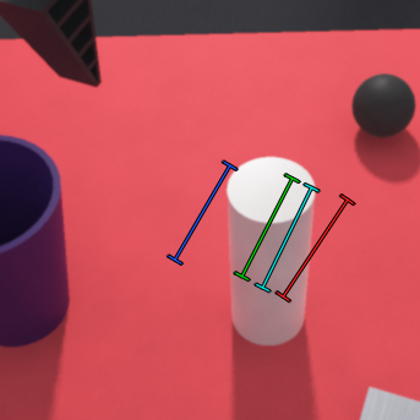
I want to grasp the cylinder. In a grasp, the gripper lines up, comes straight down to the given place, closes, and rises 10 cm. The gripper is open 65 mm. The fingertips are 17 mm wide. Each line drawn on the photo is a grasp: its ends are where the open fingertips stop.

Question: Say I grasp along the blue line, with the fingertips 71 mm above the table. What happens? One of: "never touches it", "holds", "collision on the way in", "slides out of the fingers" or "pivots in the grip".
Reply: never touches it
